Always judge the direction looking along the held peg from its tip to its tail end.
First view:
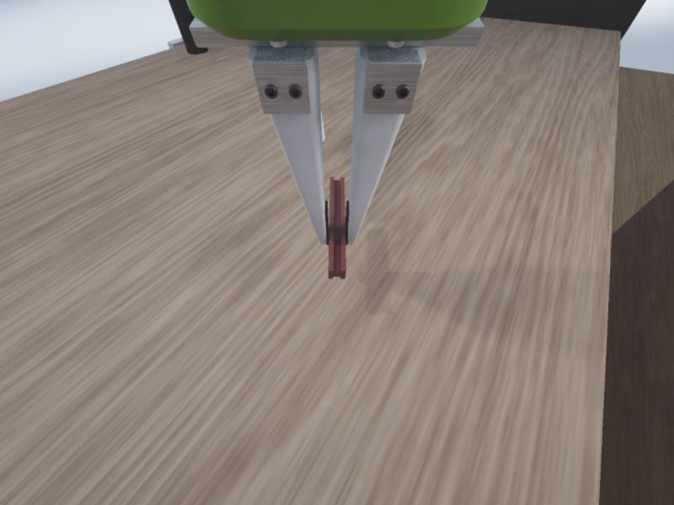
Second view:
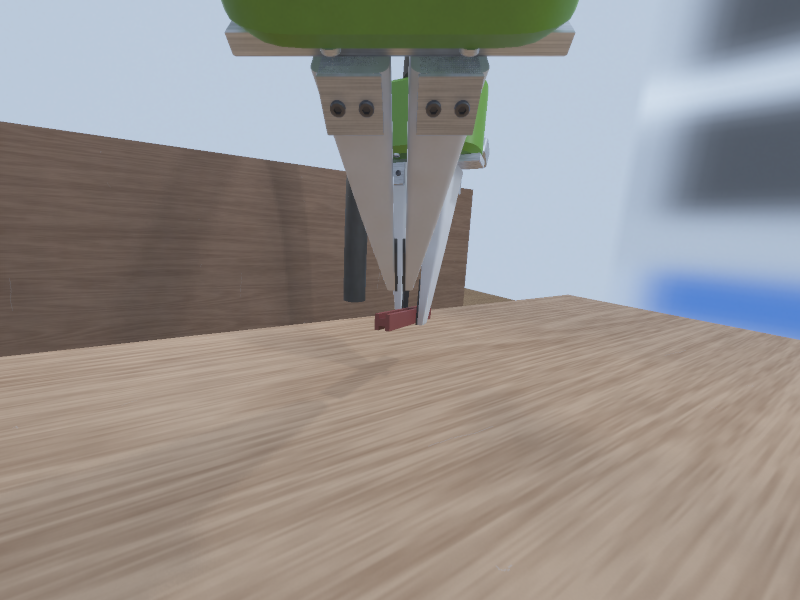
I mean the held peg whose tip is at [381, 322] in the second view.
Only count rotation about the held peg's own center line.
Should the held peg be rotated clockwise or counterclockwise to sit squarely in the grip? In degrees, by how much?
clockwise, 2°
